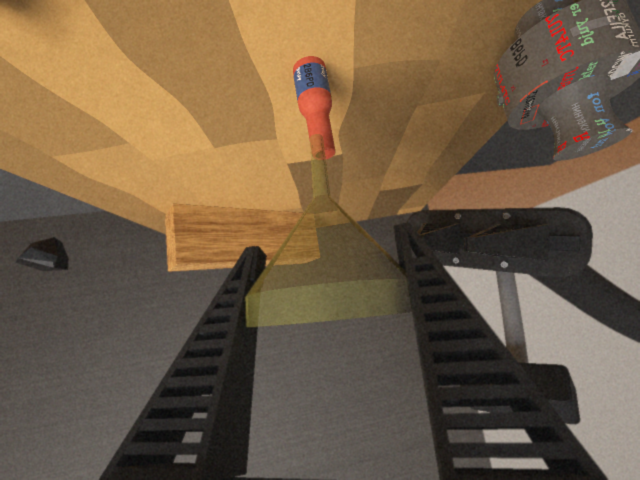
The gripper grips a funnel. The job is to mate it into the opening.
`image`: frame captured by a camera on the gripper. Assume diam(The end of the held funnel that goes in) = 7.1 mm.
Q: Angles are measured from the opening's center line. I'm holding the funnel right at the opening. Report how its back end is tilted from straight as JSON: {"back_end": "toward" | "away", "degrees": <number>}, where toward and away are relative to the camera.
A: {"back_end": "toward", "degrees": 2}
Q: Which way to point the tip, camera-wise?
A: Toward the camera.
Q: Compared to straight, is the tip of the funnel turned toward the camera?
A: No
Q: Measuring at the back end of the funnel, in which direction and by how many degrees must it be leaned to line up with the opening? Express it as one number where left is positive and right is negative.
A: -4°
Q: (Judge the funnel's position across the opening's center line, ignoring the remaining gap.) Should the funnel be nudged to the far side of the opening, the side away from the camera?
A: Yes
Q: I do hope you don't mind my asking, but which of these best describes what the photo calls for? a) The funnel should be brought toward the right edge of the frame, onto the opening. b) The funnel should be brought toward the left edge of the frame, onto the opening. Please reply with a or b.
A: a
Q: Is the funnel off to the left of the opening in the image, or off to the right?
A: It's off to the left.
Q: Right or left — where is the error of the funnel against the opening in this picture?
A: Left
